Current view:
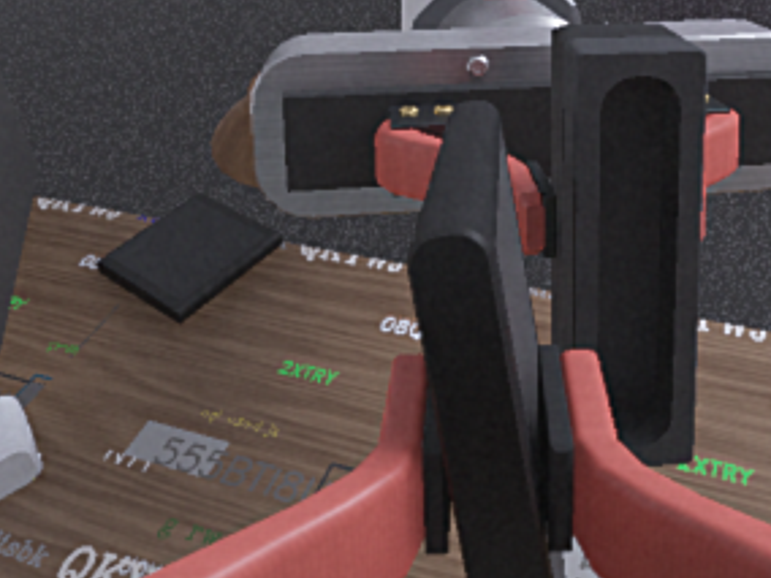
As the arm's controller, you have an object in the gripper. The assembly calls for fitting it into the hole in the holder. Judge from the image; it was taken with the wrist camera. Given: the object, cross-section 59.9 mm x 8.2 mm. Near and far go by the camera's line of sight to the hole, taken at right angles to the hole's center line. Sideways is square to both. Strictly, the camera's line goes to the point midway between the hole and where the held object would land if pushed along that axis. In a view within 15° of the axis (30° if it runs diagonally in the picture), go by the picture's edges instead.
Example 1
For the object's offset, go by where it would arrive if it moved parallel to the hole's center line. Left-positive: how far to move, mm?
-21 mm
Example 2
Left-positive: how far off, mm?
21 mm
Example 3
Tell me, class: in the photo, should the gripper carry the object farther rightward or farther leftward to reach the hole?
It should carry it farther rightward.
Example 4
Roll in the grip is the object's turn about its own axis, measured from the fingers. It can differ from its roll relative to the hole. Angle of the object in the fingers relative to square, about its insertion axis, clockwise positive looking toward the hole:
-9°
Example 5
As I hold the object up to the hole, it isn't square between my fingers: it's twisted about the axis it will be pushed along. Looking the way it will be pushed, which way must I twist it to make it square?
Clockwise
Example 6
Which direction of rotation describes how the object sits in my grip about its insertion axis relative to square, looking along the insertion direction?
Counterclockwise
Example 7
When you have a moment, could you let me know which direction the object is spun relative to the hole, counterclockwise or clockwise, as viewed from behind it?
Counterclockwise
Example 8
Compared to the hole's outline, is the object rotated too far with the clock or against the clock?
against
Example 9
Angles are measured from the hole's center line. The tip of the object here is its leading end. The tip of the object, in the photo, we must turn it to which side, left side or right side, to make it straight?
left
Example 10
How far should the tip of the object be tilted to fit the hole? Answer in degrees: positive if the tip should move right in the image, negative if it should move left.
-5°
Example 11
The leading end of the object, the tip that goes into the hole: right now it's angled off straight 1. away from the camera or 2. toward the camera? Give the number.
1
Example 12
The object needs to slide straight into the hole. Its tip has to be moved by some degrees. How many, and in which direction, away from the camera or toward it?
4 degrees, toward the camera.
